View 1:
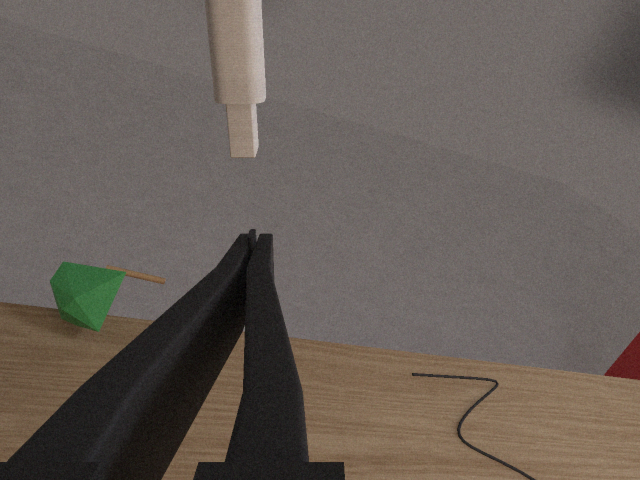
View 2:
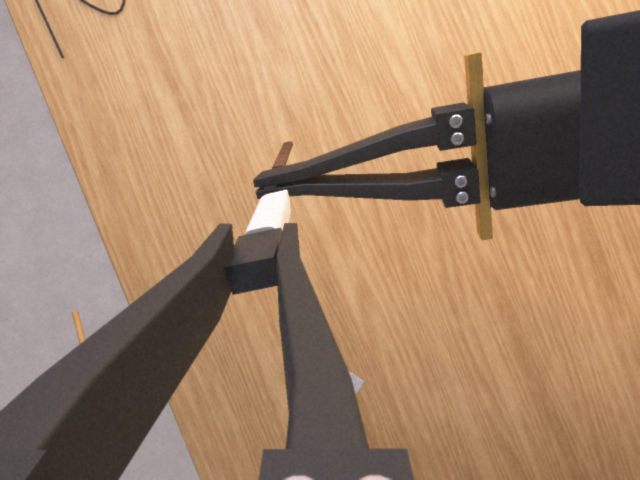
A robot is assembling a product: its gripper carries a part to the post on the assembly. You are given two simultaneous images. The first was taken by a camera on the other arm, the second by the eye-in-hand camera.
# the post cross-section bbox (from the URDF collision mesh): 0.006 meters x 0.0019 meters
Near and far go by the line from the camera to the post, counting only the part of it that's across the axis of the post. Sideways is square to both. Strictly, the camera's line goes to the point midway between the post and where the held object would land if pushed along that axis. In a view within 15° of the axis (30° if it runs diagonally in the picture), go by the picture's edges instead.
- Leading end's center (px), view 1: [245, 152]
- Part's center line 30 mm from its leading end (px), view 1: [235, 21]
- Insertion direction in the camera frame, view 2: [0.00, -0.35, 0.94]
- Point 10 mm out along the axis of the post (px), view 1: [249, 201]
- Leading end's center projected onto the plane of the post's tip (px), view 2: [282, 184]
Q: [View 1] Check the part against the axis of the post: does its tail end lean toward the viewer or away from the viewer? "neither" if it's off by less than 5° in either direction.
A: neither
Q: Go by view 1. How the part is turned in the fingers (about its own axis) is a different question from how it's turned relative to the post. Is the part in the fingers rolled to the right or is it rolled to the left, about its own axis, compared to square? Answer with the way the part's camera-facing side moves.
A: Right
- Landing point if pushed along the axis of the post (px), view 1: [251, 244]
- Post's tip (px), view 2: [269, 188]
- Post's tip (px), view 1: [251, 233]
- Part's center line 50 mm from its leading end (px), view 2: [265, 236]
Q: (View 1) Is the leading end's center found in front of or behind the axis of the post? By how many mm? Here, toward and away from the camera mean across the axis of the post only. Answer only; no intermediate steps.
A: In front, 7.0 mm
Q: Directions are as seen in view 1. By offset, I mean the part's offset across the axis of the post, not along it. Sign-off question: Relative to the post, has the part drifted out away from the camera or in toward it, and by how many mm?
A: In toward the camera, 7.0 mm
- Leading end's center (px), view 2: [278, 198]
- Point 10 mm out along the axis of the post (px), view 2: [267, 193]
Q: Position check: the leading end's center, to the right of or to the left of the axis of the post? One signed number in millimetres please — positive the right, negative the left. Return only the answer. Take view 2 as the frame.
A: 5.4
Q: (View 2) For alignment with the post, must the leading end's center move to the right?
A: No
